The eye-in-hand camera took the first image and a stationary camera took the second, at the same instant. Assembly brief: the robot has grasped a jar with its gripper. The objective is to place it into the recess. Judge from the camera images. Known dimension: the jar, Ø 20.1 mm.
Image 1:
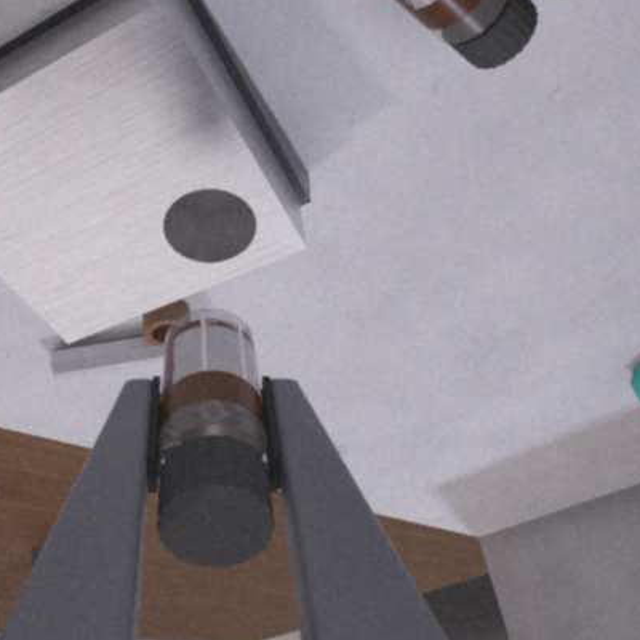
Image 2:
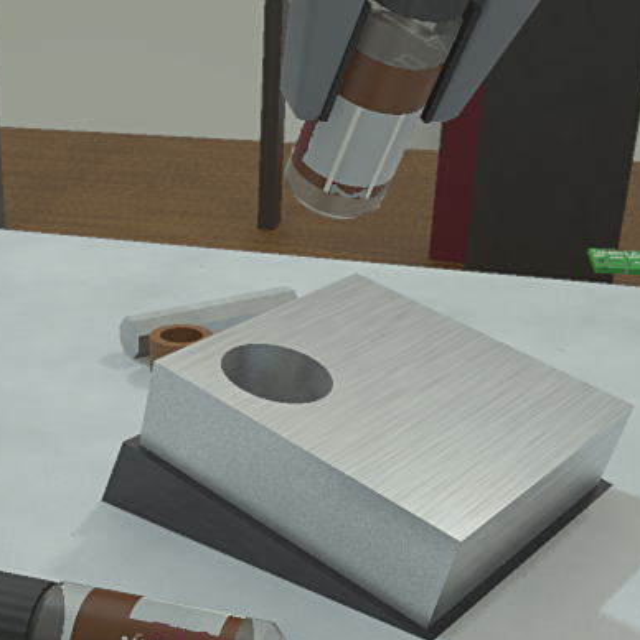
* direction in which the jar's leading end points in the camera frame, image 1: [0.00, -0.52, 0.85]
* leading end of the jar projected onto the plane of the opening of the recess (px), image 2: [281, 377]
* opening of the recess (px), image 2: [276, 372]
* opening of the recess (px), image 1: [209, 227]
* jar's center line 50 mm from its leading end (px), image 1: [215, 503]
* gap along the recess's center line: 43.8 mm
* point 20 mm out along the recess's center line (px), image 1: [210, 277]
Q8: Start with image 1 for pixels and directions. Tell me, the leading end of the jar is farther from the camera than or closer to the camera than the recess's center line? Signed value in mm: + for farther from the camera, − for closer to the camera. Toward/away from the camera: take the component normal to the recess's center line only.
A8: -1.9
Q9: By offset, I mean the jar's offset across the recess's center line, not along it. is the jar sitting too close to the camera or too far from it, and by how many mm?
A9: too close to the camera, 1.9 mm
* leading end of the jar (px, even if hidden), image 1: [208, 341]
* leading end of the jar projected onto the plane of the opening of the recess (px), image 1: [208, 221]
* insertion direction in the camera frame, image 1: [0.01, -0.72, 0.70]
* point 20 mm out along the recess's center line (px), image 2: [297, 293]
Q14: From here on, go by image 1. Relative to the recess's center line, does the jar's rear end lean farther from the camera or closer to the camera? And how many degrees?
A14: closer, 14°
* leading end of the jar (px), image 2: [329, 193]
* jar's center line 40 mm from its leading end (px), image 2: [404, 11]
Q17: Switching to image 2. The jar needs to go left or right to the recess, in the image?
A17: Left
